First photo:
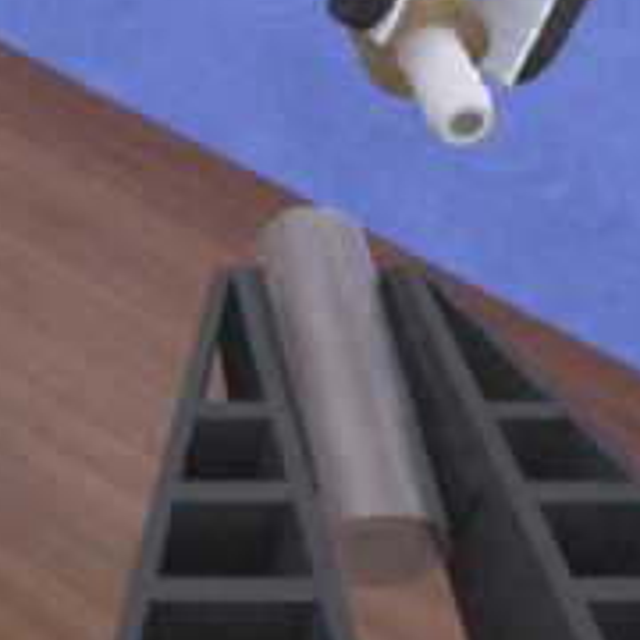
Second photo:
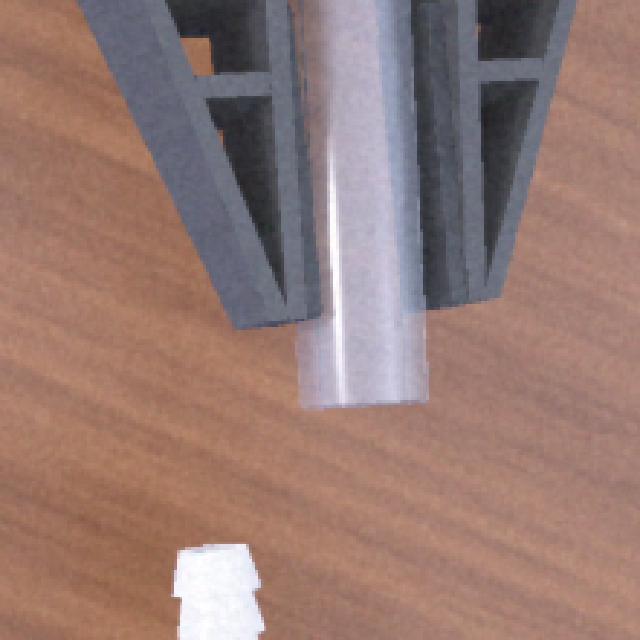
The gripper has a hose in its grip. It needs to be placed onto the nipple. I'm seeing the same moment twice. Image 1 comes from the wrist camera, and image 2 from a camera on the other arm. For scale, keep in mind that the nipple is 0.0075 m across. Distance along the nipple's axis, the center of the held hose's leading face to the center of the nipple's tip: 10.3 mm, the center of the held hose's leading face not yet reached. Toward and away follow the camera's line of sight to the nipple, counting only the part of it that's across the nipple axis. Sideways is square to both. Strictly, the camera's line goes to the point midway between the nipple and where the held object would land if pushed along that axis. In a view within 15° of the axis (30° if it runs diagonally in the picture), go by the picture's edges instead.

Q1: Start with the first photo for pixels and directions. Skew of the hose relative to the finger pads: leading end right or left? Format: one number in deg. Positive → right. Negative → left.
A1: 3
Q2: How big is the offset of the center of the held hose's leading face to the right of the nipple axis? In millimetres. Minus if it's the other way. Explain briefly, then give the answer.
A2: Leading end at [307, 242], nipple at [466, 124]
Gap along the axis ≈ 10.3 mm
Pushed straight on, it lands at [289, 181]
Its miss has a component of 185.2 px left
Scale that way ≈ 9.07 px/mm
Offset = 185.2 / 9.07 = 20.4 mm
Final answer: -20.4
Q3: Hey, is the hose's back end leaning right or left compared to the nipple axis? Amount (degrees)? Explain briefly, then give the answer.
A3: Leading end at [307, 242]
30 mm back along its center line: [362, 479]
If it were straight, that would be at [377, 477]
The difference has a component of 14.2 px left
At about 11.39 px/mm, that's 14.2 / 11.39 = 1.2 mm
Its back end leans asin(1.2 / 30) = 2° that way, so its leading end points right
Final answer: Left, 2 degrees
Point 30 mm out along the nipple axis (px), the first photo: [571, 326]
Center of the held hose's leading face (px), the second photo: [364, 406]
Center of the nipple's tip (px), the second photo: [212, 549]
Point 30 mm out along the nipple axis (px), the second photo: [174, 183]
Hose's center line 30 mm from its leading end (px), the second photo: [347, 71]
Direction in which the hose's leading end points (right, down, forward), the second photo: [0.06, 0.99, 0.12]
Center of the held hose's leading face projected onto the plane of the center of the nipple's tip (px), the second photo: [373, 516]
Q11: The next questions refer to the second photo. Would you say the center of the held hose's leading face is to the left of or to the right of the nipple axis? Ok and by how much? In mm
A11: Right, 14.4 mm
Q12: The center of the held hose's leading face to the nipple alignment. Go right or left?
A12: Left
